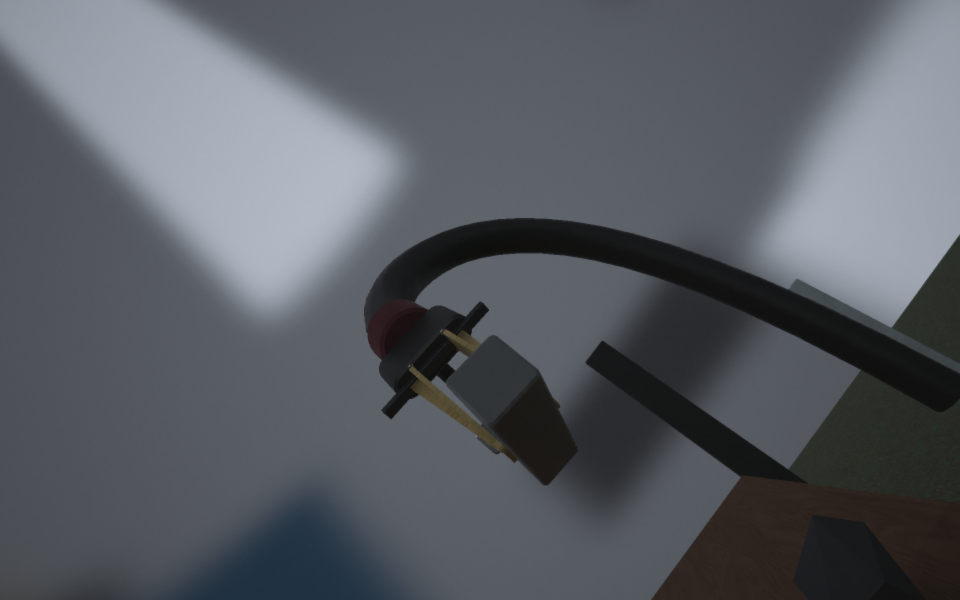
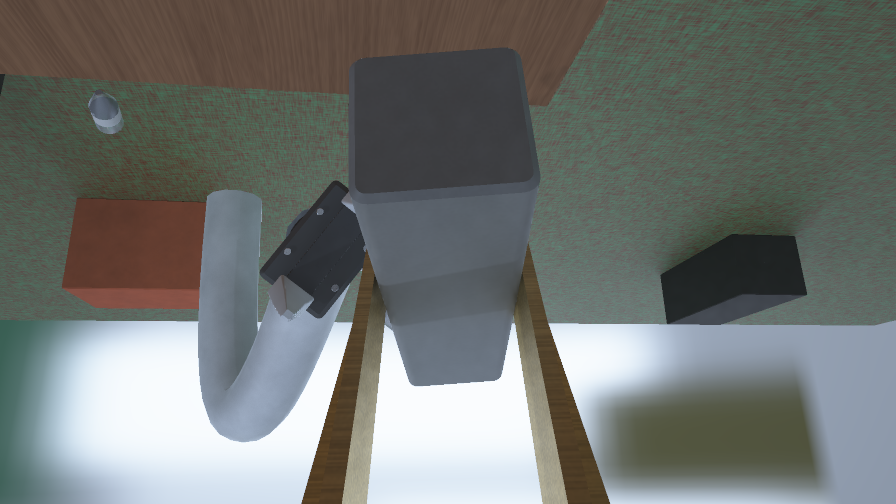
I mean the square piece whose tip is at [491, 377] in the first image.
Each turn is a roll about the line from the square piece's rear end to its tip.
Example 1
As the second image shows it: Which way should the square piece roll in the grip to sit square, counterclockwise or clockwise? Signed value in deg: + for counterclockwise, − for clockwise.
-3
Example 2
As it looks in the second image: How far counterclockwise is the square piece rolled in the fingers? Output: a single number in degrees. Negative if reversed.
3
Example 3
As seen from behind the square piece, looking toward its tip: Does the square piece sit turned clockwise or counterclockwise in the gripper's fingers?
counterclockwise
